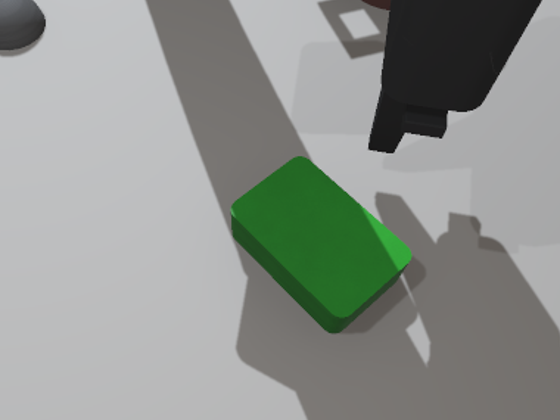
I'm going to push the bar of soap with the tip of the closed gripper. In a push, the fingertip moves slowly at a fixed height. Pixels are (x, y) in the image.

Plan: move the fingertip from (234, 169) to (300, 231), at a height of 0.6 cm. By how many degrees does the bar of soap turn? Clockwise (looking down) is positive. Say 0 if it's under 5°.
0
